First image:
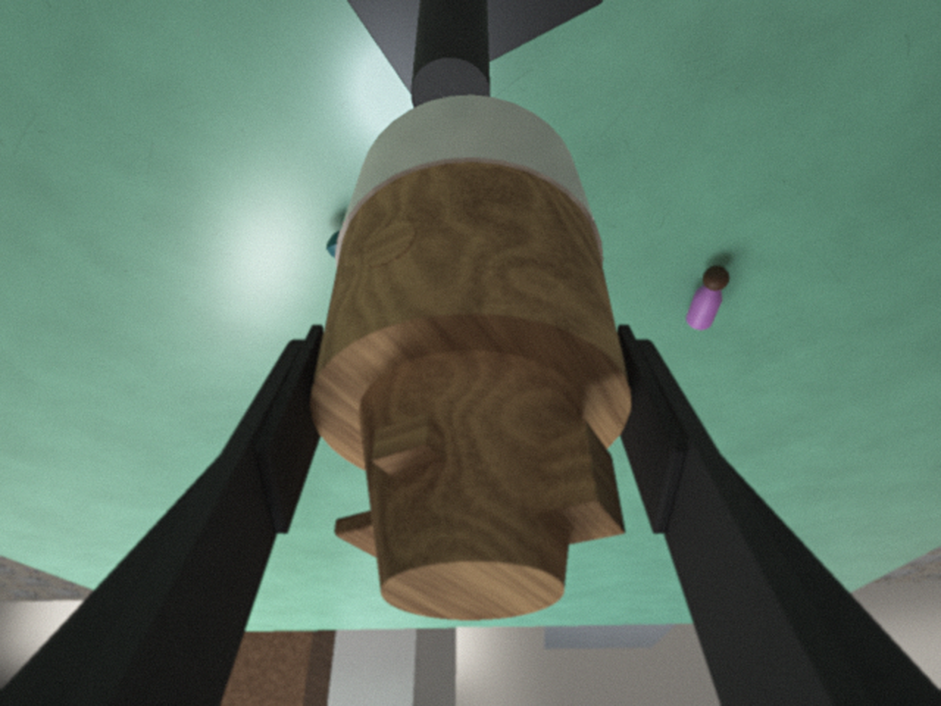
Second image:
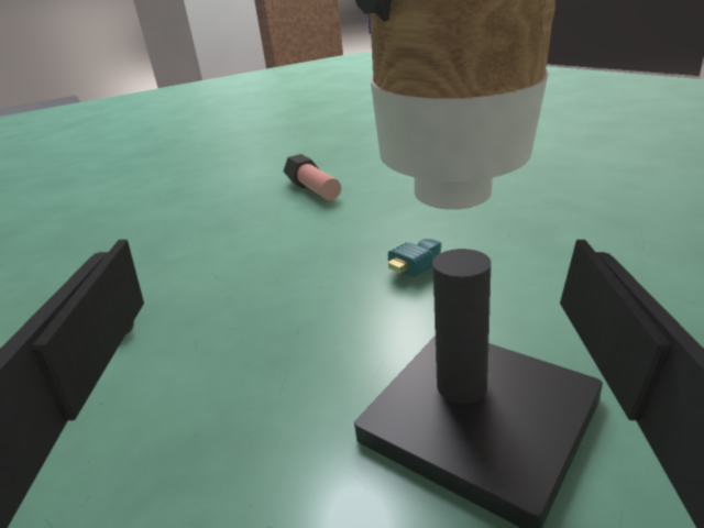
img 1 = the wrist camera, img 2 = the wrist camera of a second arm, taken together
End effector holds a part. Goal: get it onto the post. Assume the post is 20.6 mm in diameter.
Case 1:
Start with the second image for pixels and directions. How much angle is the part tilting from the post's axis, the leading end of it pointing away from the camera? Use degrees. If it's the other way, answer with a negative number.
4
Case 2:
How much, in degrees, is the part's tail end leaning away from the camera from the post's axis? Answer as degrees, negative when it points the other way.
-4
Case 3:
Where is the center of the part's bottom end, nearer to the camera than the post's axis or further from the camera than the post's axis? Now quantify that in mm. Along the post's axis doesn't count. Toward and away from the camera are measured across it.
nearer, 3.9 mm
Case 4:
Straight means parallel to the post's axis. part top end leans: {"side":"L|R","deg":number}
{"side":"R","deg":3}
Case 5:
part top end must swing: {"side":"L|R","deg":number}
{"side":"L","deg":3}
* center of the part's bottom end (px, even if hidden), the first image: [468, 162]
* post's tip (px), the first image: [450, 96]
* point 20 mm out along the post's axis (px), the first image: [449, 145]
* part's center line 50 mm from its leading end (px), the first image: [469, 324]
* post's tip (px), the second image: [461, 261]
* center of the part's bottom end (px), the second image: [452, 192]
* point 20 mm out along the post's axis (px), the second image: [461, 210]
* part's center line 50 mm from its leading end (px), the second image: [458, 26]
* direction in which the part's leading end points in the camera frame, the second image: [0.08, 0.83, 0.55]
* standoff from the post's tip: 28.1 mm
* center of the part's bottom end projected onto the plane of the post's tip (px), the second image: [453, 267]
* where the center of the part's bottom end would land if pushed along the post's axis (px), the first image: [468, 91]
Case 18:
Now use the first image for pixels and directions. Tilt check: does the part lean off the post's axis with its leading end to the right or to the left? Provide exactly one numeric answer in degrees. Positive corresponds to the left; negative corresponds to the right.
0
